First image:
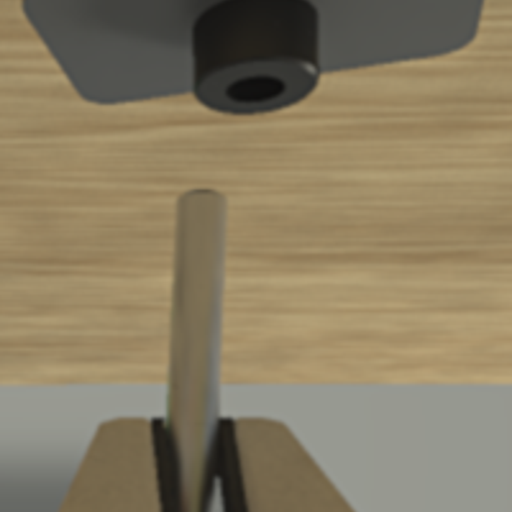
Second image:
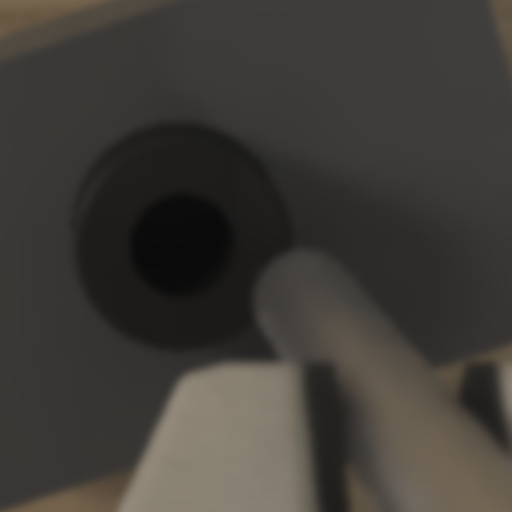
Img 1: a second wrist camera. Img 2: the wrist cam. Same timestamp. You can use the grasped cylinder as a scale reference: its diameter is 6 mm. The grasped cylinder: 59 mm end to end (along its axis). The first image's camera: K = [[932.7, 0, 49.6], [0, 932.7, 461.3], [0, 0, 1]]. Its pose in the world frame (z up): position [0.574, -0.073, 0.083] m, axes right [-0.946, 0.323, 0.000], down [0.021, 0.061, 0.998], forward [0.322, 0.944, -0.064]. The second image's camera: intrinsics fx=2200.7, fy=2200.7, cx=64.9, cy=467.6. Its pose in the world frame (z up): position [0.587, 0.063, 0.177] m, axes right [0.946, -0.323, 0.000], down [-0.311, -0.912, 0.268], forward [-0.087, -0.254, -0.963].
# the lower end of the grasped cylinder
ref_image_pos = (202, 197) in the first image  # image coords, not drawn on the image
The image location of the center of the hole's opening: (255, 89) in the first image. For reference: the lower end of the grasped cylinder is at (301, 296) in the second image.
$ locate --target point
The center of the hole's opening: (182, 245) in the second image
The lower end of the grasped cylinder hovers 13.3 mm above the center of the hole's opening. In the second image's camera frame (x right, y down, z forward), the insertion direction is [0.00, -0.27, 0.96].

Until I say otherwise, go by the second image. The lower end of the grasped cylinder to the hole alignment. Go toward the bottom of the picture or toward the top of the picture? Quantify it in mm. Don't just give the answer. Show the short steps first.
Tip at (301, 296), hole at (182, 245)
Gap along the axis ≈ 13.3 mm
Pushed straight in, it lands at (281, 258)
Its miss has a component of 12.4 px toward the bottom of the picture
Scale that way ≈ 14.81 px/mm
Offset = 12.4 / 14.81 = 0.8 mm
Final answer: up, 0.8 mm

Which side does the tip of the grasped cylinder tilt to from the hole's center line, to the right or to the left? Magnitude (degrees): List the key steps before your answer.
Tip at (301, 296)
30 mm back along its center line: (400, 431)
If it were straight, that would be at (366, 418)
The difference has a component of 35.1 px to the right
At about 20.85 px/mm, that's 35.1 / 20.85 = 1.7 mm
Its back end leans asin(1.7 / 30) = 3° that way, so its tip points to the left
Final answer: left, 3°

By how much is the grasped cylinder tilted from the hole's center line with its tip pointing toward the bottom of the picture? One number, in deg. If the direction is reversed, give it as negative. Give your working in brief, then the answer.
Tip at (301, 296)
30 mm back along its center line: (400, 431)
If it were straight, that would be at (366, 418)
The difference has a component of 13.6 px toward the bottom of the picture
At about 20.21 px/mm, that's 13.6 / 20.21 = 0.7 mm
Its back end leans asin(0.7 / 30) = 1° that way, so its tip points toward the top of the picture
Final answer: -1

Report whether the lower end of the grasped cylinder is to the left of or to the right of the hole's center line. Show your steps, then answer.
Tip at (301, 296), hole at (182, 245)
Gap along the axis ≈ 13.3 mm
Pushed straight in, it lands at (281, 258)
Its miss has a component of 98.9 px to the right
Scale that way ≈ 14.96 px/mm
Offset = 98.9 / 14.96 = 6.6 mm
Final answer: right
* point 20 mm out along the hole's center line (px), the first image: (257, 255)
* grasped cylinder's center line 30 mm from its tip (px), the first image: (191, 452)
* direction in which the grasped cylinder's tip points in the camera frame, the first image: [0.06, -0.99, 0.09]
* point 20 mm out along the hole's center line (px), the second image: (199, 304)
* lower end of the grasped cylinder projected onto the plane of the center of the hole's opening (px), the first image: (200, 86)

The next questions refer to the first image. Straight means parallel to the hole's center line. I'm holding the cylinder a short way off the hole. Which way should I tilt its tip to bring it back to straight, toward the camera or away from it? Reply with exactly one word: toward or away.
toward

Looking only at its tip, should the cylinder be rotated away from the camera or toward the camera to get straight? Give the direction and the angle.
Toward the camera, 2°
